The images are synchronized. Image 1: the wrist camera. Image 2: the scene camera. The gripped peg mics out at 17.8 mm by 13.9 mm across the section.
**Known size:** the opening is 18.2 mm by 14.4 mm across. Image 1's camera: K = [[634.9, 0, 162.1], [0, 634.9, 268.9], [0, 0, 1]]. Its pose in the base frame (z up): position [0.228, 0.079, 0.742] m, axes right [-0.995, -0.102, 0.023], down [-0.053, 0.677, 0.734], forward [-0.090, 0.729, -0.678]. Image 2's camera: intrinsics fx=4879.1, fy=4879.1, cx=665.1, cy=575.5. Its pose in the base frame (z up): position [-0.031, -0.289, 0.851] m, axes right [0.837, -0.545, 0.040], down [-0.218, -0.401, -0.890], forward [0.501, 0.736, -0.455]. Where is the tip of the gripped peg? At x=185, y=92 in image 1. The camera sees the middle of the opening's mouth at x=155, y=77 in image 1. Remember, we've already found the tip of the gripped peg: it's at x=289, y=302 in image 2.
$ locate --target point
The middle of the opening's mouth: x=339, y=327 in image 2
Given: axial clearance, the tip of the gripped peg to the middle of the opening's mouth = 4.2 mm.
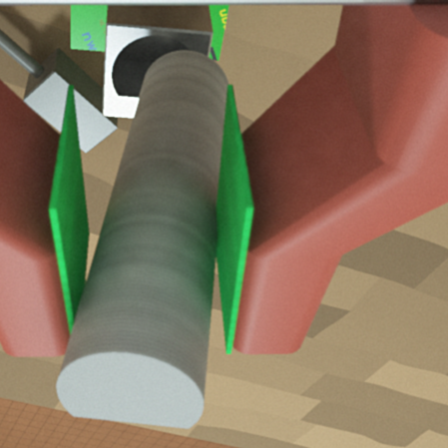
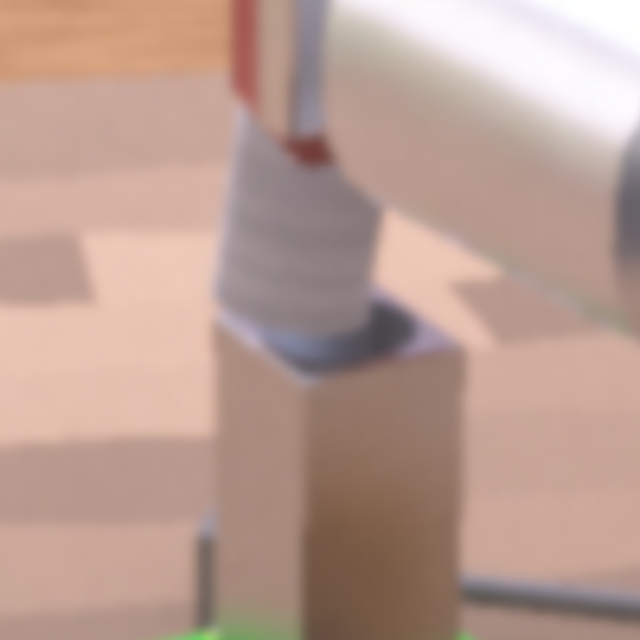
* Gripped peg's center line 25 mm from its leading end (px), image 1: x=172, y=162
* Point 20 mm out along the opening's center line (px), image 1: x=156, y=134
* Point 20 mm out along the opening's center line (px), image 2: x=340, y=163
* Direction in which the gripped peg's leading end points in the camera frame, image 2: [-0.18, 0.90, 0.41]
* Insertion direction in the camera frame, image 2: [-0.04, 0.89, 0.45]
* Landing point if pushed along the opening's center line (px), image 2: x=288, y=337
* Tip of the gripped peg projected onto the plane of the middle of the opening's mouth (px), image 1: x=184, y=81
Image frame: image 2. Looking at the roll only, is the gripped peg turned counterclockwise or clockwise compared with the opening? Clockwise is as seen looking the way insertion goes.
Counterclockwise
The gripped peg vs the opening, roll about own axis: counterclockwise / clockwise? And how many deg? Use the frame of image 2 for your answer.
5 degrees counterclockwise
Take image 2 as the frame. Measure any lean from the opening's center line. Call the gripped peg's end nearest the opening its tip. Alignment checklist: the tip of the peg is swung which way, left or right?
left
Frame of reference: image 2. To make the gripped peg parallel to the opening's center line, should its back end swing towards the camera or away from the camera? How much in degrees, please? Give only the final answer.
2 degrees towards
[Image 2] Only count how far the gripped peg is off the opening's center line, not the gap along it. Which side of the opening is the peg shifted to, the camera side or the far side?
The camera side, 2.8 mm.
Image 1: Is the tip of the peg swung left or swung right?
It's swung right.
